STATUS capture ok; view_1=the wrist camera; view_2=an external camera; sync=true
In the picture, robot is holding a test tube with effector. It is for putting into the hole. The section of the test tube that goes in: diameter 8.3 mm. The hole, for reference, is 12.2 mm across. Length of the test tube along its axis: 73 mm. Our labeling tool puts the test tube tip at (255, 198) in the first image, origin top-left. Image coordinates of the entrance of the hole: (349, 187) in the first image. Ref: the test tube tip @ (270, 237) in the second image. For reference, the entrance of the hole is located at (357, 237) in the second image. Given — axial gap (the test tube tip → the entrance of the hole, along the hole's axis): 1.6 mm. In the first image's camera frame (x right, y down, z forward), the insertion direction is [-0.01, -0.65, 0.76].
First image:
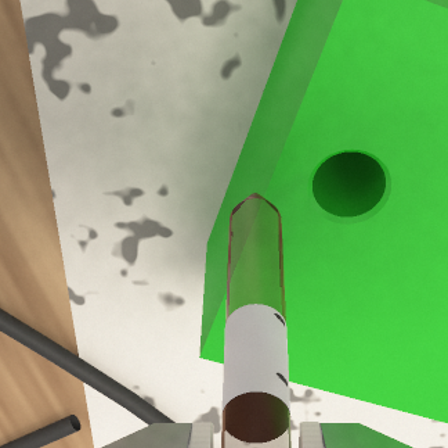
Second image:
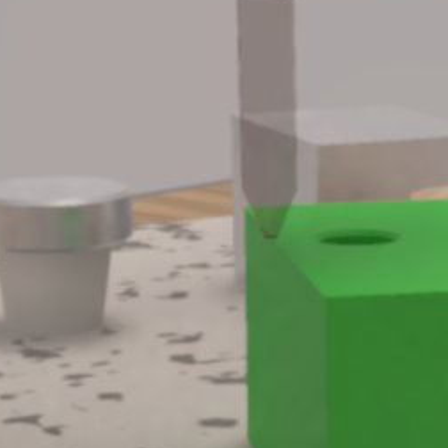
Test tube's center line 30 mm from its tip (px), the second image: (266, 36)
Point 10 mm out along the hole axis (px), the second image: (356, 172)
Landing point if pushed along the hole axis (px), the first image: (255, 193)
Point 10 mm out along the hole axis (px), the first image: (354, 219)

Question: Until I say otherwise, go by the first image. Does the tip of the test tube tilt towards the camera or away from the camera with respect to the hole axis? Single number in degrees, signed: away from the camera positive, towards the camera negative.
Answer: 1

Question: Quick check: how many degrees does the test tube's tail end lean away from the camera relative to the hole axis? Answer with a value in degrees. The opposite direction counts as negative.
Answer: -1
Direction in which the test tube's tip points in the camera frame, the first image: [-0.01, -0.63, 0.78]
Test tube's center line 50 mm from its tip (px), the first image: (256, 397)
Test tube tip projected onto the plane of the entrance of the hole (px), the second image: (270, 248)
